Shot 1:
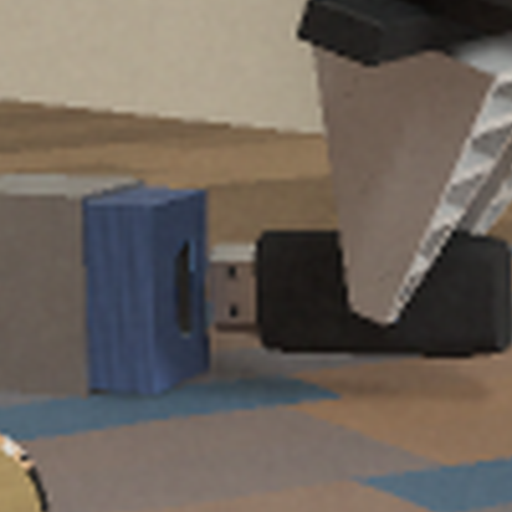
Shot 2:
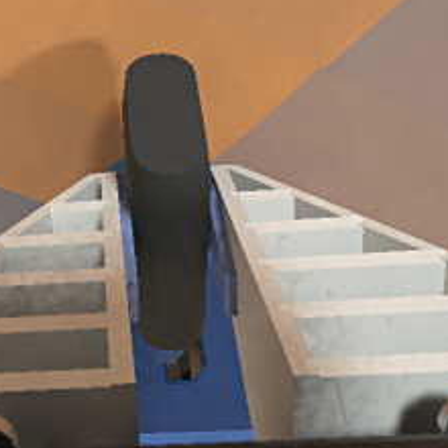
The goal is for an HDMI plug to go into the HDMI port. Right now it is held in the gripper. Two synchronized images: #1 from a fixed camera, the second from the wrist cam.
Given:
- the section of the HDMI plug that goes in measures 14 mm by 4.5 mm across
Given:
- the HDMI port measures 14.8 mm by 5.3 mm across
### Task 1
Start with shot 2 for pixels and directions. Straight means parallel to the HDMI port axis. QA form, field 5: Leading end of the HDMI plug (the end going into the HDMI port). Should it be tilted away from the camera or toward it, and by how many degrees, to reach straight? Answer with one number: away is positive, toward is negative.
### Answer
-2°
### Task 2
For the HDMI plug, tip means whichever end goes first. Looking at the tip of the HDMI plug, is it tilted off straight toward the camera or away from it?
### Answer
Away
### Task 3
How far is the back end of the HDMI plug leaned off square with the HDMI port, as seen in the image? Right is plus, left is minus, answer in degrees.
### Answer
2°
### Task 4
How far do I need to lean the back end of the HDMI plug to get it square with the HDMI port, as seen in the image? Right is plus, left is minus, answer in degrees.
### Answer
-2°
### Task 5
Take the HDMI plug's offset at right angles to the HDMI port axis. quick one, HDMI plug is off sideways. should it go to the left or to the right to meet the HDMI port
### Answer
to the right
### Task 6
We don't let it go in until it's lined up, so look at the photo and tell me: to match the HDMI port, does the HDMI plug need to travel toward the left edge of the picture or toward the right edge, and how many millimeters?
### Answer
Toward the right edge, 2.2 mm
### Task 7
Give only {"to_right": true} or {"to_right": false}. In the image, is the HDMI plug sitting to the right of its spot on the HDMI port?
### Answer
{"to_right": false}
